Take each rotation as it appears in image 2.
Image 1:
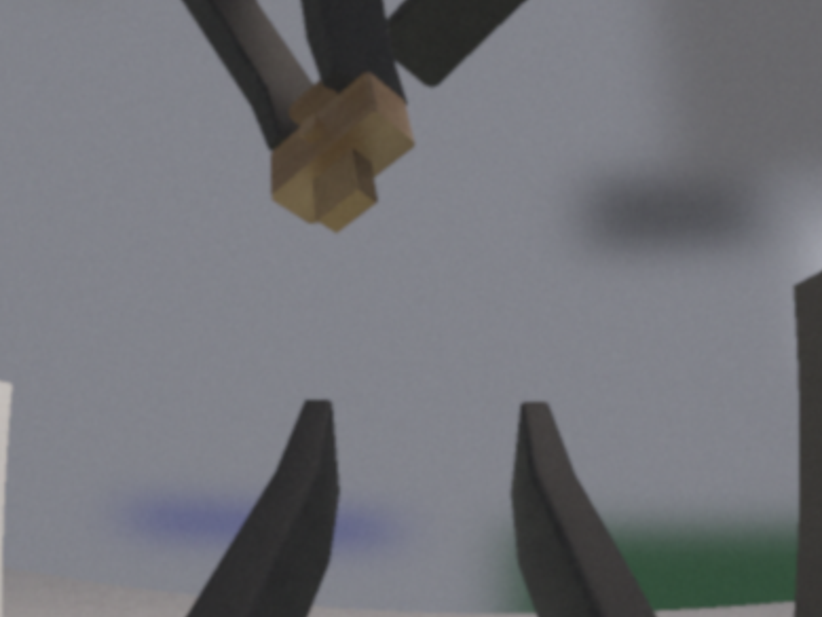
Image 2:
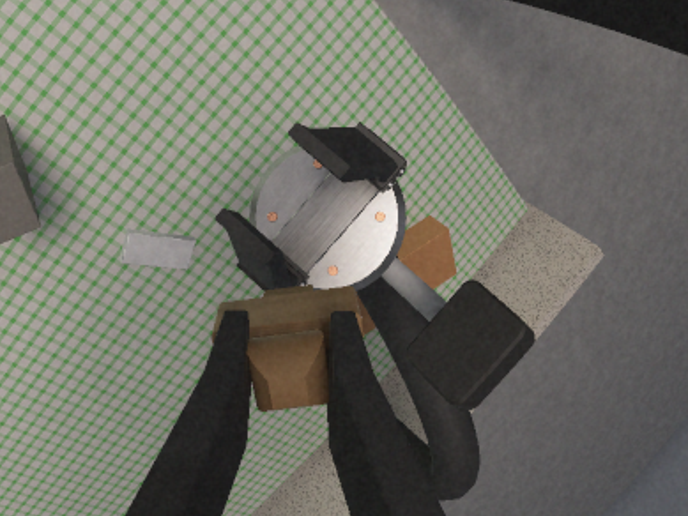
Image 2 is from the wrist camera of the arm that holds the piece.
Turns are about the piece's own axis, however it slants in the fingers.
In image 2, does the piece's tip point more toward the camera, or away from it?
away
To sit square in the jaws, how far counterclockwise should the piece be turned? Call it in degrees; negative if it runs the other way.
-9
